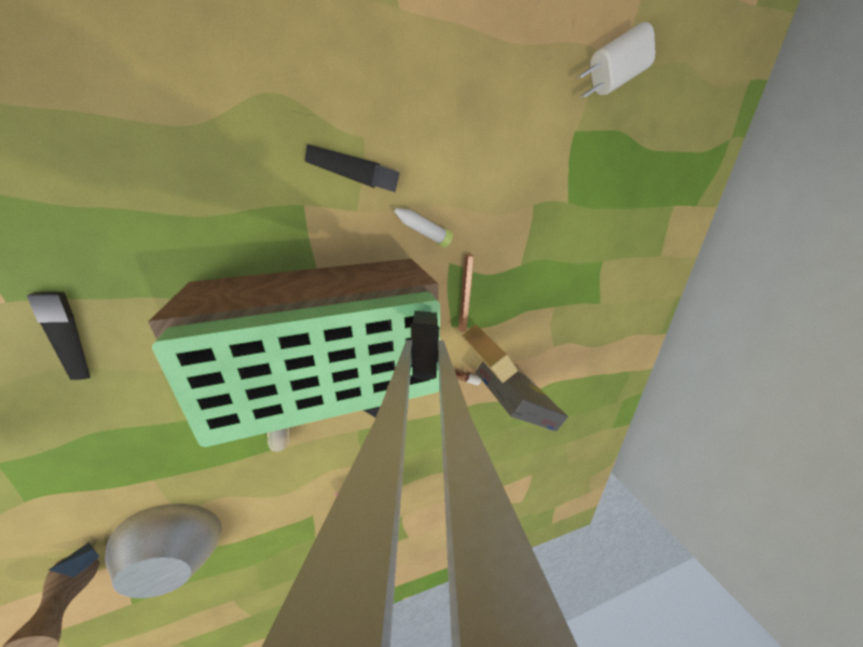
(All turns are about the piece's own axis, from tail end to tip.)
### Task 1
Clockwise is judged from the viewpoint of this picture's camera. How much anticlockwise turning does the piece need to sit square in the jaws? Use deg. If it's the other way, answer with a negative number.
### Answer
5.3
